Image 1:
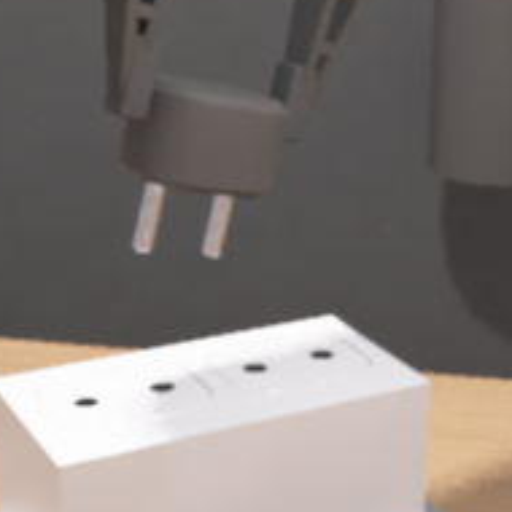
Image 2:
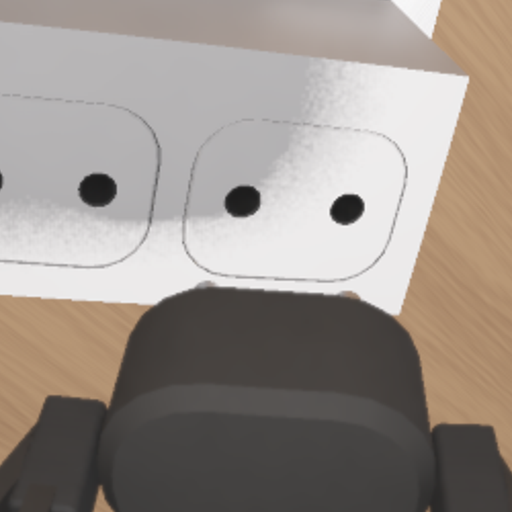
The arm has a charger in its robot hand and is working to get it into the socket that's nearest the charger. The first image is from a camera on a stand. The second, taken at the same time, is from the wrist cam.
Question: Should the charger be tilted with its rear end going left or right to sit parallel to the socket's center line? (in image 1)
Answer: left

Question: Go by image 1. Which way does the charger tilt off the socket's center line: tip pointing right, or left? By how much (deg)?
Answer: 13° left

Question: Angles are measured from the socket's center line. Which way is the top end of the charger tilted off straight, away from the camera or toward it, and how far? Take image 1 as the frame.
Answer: Away from the camera, 5 degrees

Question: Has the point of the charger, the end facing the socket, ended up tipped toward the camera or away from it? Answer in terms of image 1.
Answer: Toward the camera

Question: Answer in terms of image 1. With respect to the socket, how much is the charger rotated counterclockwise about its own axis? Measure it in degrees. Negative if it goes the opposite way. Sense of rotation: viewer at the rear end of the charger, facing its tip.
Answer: +8

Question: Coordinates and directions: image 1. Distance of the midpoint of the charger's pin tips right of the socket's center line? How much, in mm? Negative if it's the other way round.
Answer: +12.7
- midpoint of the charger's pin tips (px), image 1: x=176, y=251
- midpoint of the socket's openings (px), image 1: x=124, y=394
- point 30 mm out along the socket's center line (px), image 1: x=121, y=275
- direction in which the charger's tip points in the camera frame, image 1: [-0.24, 0.95, 0.18]
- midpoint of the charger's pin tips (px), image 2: x=277, y=297
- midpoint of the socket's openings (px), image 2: x=296, y=205
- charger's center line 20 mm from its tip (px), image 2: x=271, y=385
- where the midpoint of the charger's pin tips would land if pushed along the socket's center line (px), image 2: x=233, y=178
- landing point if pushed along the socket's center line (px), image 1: x=178, y=391

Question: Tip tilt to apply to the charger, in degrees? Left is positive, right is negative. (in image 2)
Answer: +12°

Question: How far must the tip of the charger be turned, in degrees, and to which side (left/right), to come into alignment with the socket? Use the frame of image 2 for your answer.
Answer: 12 degrees, left
